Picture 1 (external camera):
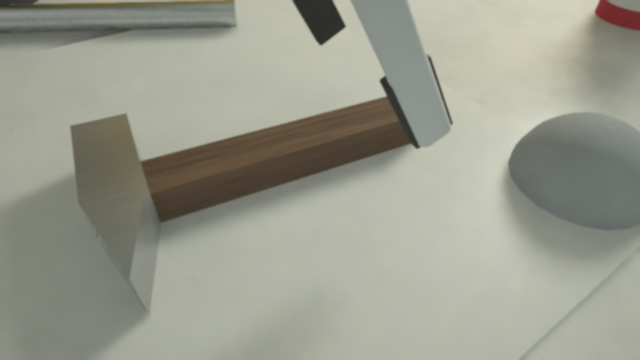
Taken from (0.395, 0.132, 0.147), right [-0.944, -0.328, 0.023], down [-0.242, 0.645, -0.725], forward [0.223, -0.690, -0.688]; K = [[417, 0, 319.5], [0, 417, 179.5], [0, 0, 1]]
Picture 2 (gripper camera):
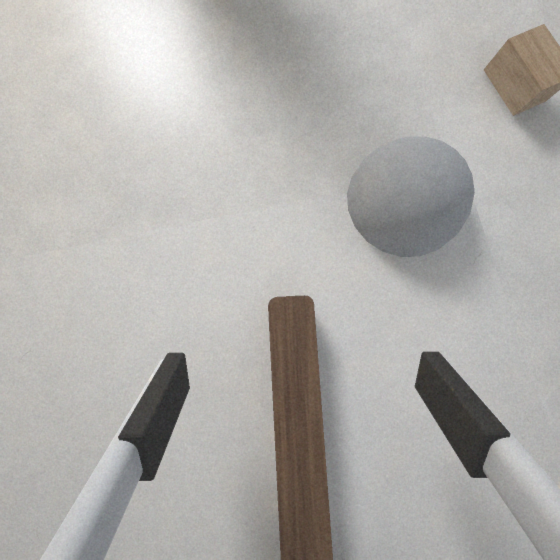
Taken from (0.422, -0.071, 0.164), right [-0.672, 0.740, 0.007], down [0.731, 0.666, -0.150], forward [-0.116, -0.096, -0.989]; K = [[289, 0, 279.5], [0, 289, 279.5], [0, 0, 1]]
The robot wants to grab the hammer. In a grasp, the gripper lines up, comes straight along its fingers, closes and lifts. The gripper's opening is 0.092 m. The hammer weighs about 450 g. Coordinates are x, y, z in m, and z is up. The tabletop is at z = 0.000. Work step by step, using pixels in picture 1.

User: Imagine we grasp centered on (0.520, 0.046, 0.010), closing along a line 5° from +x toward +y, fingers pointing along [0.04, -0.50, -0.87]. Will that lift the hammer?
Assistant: Open fingertips: (17, 192) and (204, 234)
Their height above the table: 0.010 m
Way in: clear.
The fingers overlap it by 0.023 m from their tips.
Width at the pads: 0.038 m
Once gripped, the pads press on it about 10° from head-on.
Weight: about 450 g
Center of mass: (135, 186)
The pads can hold that.
Answer: Yes.
